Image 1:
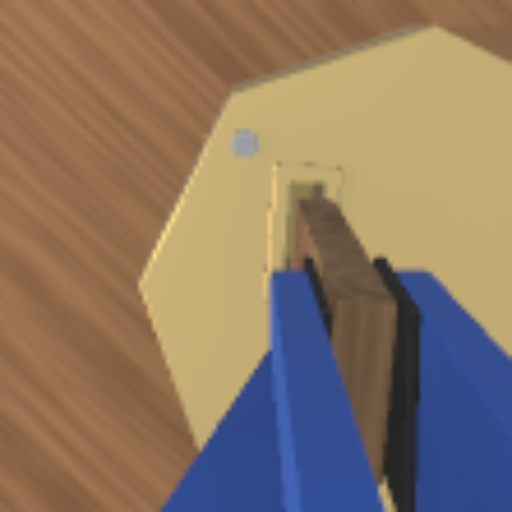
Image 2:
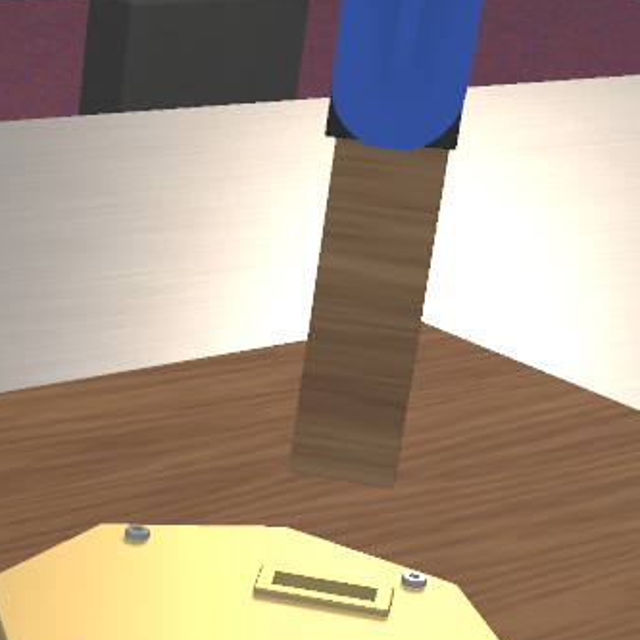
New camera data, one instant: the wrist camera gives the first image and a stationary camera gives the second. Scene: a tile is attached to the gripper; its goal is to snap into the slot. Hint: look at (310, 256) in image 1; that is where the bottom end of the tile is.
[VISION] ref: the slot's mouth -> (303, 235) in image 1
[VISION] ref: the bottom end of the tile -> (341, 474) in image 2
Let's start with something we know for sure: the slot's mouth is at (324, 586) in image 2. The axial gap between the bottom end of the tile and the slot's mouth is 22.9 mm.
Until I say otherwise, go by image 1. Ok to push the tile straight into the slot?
Yes. It's lined up and straight, so slide it straight in.

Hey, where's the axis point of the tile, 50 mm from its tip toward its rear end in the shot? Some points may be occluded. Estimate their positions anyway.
(332, 319)

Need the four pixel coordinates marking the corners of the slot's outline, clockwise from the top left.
(289, 180), (326, 183), (317, 289), (281, 287)

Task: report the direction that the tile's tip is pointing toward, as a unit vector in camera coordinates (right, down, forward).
[0.00, -0.21, 0.98]

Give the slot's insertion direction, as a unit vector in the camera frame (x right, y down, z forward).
[0.00, -0.21, 0.98]

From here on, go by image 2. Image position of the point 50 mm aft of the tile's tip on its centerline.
(381, 214)

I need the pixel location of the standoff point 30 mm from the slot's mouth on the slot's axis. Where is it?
(347, 439)

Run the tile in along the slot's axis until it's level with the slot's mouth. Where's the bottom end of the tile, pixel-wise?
(324, 585)

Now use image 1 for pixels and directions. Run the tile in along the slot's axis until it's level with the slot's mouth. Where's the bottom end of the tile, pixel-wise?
(303, 235)
